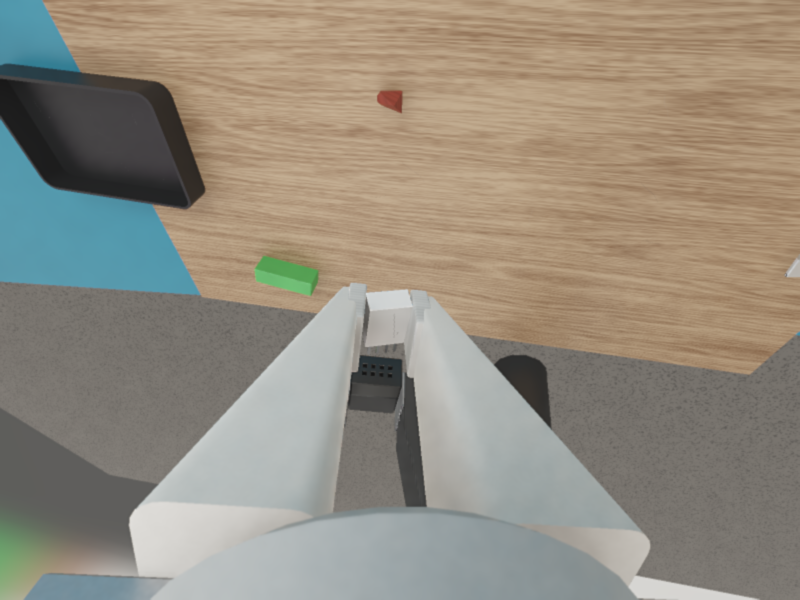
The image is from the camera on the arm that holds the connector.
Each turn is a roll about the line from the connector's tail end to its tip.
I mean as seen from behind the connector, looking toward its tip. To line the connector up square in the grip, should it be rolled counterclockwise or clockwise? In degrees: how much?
clockwise, 15.0°
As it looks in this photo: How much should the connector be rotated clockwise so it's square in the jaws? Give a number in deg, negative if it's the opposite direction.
15.0
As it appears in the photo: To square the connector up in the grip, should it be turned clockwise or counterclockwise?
clockwise
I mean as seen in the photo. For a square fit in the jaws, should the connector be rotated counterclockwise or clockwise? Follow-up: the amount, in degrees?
clockwise, 15.0°
